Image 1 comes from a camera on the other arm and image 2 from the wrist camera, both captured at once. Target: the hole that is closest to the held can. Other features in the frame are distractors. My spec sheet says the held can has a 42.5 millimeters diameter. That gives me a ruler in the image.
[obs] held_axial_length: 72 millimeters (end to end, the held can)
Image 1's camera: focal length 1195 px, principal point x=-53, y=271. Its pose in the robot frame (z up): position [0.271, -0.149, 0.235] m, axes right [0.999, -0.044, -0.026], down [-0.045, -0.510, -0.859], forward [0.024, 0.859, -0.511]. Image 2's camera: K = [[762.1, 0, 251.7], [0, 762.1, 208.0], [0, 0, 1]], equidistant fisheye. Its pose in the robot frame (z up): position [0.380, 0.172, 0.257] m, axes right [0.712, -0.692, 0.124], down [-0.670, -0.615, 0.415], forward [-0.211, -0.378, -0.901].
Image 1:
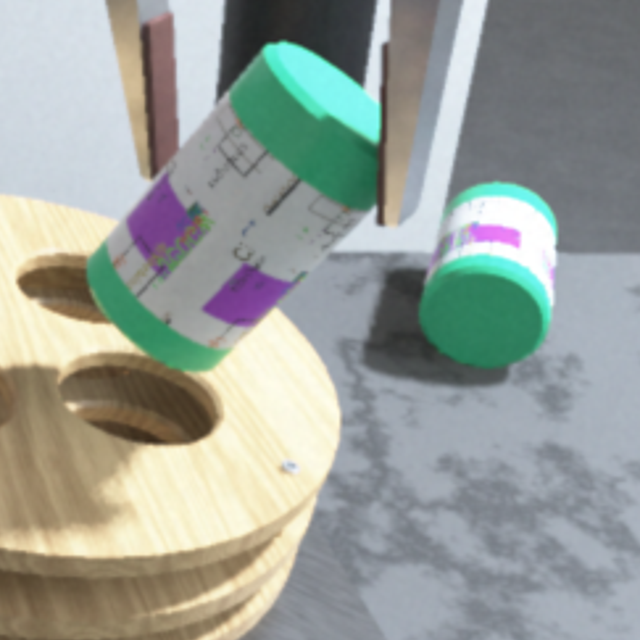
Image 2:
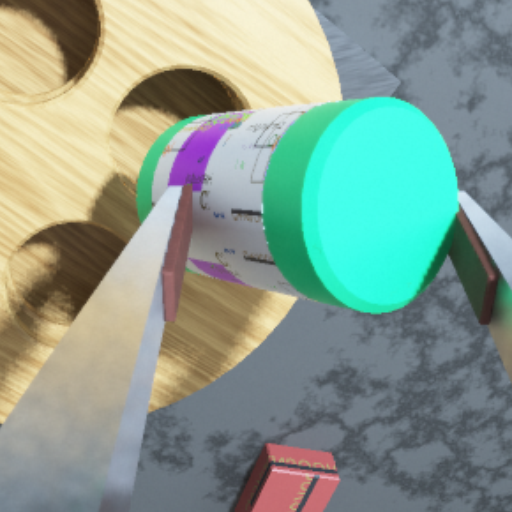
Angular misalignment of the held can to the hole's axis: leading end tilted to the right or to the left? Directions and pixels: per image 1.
left
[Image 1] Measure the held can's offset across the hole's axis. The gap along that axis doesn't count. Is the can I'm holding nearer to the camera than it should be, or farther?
It's nearer than it should be.
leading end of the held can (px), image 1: x=149, y=314
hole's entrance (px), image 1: x=138, y=392
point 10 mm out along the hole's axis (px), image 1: x=147, y=362
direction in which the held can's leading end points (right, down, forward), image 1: [-0.52, 0.69, 0.50]
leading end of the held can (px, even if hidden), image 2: x=204, y=194
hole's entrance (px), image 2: x=182, y=141
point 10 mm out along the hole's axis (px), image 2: x=187, y=148
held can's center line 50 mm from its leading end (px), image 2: x=322, y=201
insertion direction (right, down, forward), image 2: [-0.23, -0.28, 0.93]
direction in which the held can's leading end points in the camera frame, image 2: [-0.56, -0.05, 0.83]
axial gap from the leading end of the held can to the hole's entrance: 29.0 mm
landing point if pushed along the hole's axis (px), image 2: x=187, y=169
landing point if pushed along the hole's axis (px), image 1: x=124, y=406
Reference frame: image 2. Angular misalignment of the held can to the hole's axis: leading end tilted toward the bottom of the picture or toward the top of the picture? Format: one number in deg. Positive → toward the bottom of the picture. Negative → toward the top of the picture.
11
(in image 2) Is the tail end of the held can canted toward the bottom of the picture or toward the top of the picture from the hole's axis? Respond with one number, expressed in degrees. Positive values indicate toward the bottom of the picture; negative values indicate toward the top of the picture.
-11
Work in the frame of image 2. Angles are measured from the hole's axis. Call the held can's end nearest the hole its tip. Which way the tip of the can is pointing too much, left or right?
It points too much to the left.
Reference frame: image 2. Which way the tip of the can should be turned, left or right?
It should be turned to the right.
